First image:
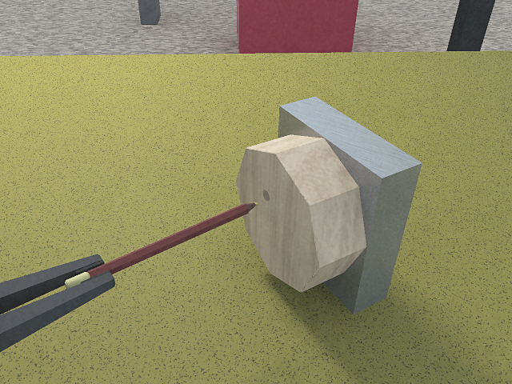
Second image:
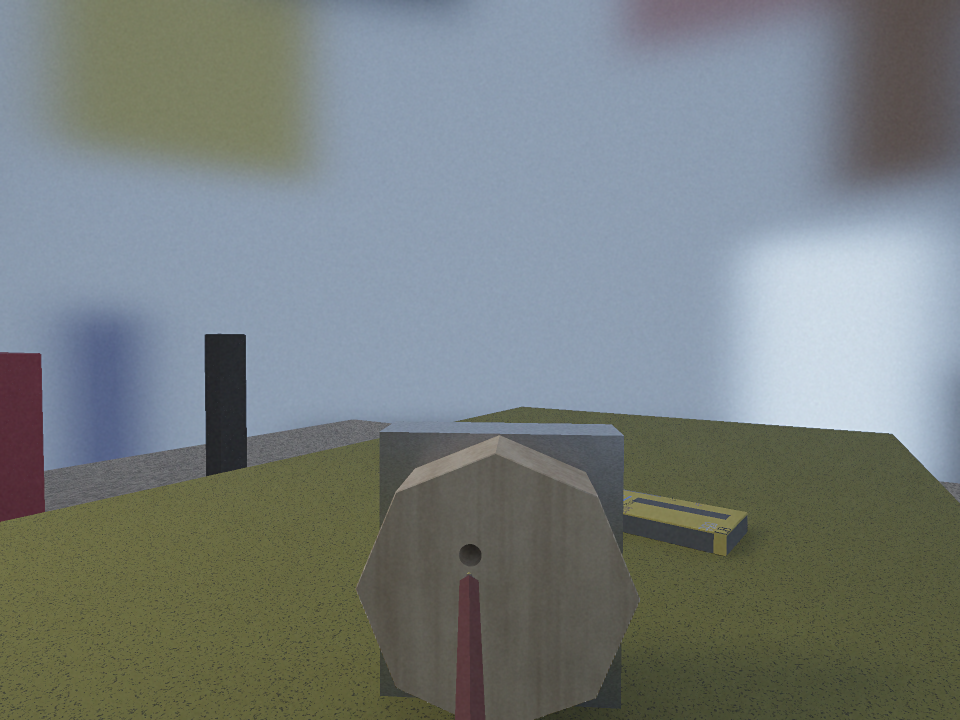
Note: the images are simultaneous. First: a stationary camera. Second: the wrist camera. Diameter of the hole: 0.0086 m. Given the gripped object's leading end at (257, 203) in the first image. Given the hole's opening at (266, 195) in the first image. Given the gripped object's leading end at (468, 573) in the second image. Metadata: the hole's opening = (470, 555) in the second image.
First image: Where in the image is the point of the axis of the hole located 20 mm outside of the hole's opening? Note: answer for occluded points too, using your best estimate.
(240, 204)
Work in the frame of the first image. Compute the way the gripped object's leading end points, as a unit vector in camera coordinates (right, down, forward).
[0.81, -0.34, 0.48]
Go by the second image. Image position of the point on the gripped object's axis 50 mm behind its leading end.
(469, 652)
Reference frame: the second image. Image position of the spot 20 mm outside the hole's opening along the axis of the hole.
(464, 578)
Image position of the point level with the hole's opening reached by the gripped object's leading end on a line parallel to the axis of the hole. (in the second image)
(470, 565)
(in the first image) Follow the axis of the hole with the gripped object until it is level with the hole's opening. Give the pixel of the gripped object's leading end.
(266, 200)
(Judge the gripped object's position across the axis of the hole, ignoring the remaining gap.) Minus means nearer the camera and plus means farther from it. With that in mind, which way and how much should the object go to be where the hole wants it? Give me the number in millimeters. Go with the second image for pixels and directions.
-4 mm
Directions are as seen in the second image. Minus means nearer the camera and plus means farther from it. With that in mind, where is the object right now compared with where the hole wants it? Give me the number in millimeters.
+4 mm
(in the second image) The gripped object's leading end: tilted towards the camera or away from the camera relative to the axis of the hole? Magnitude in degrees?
away, 1°
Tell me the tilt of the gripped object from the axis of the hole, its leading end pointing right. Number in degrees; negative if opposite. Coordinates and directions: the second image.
-6
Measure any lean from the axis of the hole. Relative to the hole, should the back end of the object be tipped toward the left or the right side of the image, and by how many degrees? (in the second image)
Toward the left side, 6 degrees
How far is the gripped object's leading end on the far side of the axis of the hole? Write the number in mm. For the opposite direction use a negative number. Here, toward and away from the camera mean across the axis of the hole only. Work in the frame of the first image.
3
